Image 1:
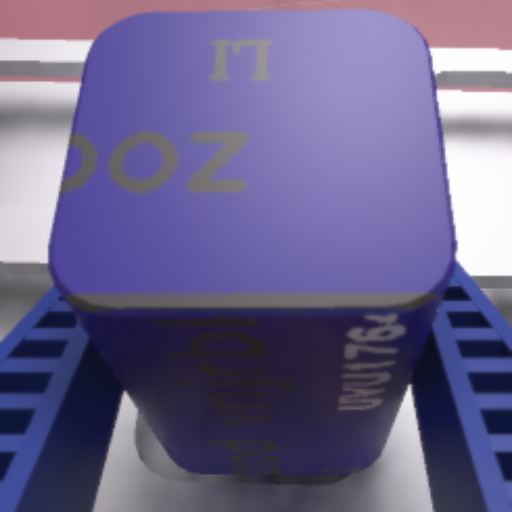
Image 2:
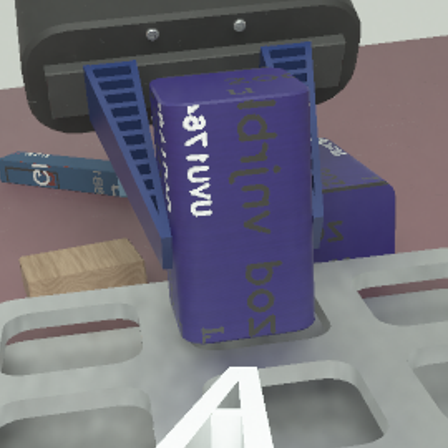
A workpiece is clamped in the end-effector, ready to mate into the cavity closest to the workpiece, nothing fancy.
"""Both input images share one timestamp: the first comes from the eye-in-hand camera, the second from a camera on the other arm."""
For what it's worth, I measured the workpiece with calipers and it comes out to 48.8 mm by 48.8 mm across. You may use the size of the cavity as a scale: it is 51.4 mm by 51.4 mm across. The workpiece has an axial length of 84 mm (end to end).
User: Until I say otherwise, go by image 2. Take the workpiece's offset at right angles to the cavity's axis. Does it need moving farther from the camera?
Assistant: Yes.
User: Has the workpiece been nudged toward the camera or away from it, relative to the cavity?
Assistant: Toward it
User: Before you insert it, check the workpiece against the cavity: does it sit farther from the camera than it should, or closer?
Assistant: Closer
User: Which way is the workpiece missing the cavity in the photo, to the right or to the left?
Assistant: It's missing it to the left.
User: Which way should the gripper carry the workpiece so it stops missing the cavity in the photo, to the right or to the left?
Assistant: It should carry it to the right.
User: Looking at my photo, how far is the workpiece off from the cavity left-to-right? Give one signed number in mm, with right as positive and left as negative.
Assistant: -5 mm
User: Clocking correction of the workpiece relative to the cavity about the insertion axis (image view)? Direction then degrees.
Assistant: CW 2.0 deg
